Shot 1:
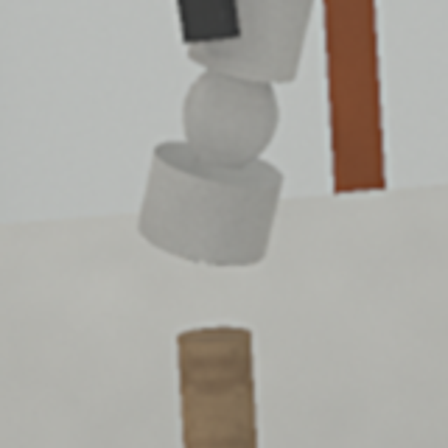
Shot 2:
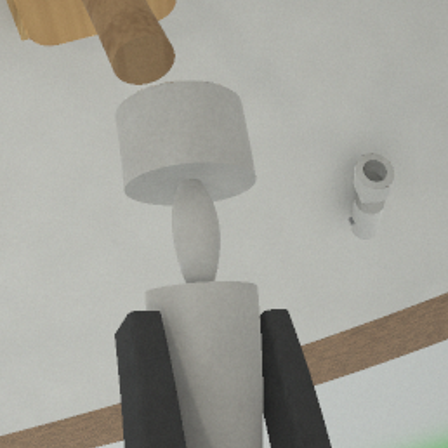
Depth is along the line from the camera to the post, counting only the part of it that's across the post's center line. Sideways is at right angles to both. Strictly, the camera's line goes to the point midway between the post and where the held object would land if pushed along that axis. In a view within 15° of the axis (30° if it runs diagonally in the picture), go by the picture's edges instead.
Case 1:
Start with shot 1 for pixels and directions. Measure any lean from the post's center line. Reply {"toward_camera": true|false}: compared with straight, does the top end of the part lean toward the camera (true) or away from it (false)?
{"toward_camera": true}
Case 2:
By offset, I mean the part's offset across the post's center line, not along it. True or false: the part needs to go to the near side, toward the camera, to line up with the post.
True
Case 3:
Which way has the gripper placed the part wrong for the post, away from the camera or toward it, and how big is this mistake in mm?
Away from the camera, 1.8 mm.
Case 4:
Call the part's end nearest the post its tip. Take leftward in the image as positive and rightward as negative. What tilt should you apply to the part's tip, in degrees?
-15.5°
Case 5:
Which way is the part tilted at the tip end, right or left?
Left
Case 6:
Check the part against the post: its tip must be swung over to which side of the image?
Right
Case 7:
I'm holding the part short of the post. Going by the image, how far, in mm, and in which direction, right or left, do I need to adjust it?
1.3 mm, right
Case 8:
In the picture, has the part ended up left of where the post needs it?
Yes
